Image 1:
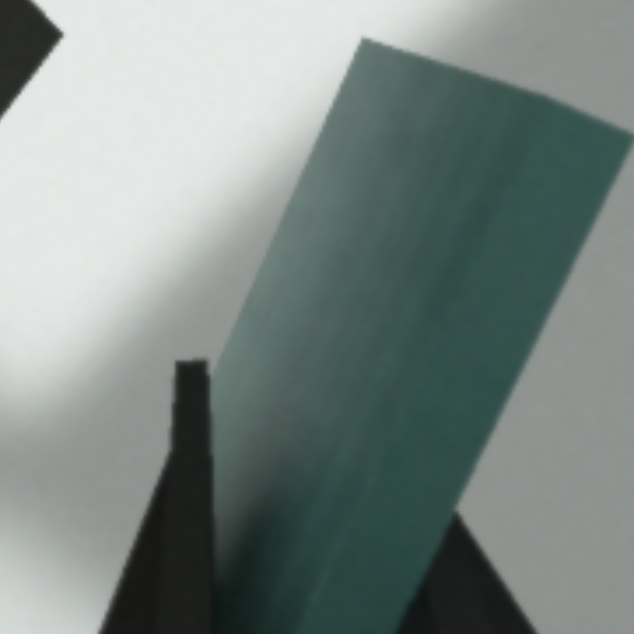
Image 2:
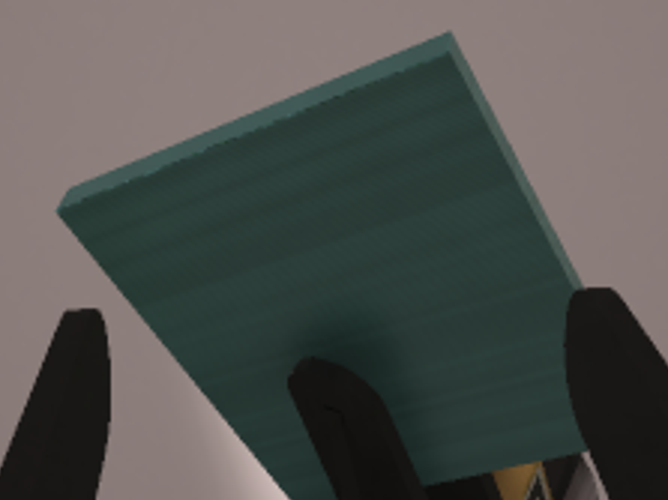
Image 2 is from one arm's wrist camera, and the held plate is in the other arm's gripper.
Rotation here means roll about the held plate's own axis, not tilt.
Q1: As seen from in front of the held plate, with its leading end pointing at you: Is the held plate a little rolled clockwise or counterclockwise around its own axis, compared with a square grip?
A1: Counterclockwise

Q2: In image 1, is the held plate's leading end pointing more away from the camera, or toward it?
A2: Away

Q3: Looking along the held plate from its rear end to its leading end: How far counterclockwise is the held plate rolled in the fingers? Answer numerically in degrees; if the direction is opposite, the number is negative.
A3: -25.2

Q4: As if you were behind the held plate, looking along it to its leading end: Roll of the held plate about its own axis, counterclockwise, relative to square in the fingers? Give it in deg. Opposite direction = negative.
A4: -25.2
